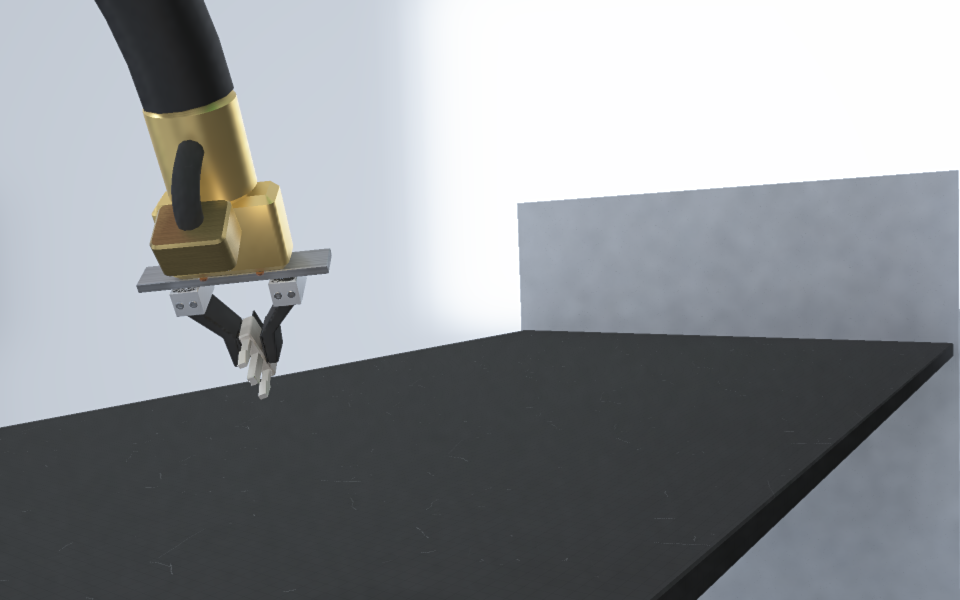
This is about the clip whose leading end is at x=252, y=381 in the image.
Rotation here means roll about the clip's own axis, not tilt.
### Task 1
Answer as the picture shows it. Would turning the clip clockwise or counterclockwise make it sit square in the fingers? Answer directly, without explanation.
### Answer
Clockwise

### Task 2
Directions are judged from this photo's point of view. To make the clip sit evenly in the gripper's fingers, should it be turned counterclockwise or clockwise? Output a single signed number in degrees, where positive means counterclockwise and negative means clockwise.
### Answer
-16

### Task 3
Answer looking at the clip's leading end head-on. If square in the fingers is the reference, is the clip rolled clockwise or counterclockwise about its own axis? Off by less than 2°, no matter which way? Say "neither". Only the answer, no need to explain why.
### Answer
Counterclockwise
